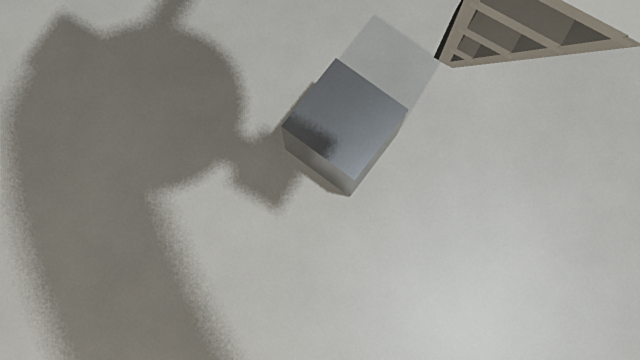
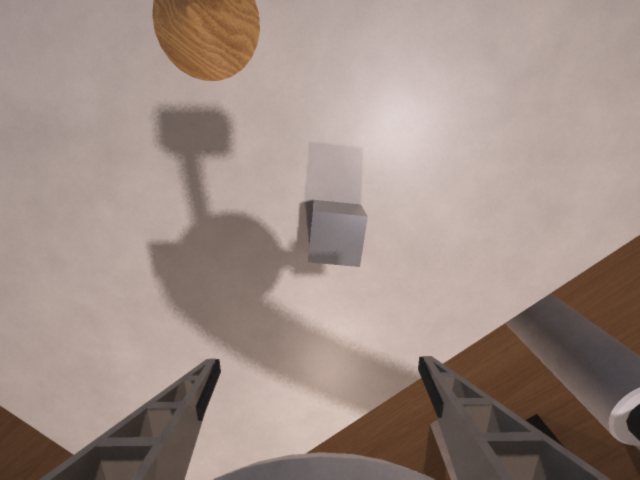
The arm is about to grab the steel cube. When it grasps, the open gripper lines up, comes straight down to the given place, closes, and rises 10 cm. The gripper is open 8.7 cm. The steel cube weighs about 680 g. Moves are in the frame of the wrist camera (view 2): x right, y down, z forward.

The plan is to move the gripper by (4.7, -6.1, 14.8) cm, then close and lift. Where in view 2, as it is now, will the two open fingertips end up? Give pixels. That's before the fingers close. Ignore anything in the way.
(323, 232) and (422, 231)

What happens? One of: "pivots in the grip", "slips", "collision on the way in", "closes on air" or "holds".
collision on the way in

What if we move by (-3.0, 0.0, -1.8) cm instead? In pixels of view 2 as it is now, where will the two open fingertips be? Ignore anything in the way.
(128, 382) and (354, 379)

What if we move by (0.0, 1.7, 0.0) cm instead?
(220, 403) and (418, 400)

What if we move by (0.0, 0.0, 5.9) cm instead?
(249, 329) and (390, 327)

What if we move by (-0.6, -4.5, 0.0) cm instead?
(205, 262) and (403, 260)

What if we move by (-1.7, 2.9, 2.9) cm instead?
(205, 400) and (370, 398)

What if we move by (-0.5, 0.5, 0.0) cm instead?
(208, 376) and (406, 374)

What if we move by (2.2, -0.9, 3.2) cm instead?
(279, 325) and (442, 323)

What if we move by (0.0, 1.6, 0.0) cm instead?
(220, 400) and (418, 398)
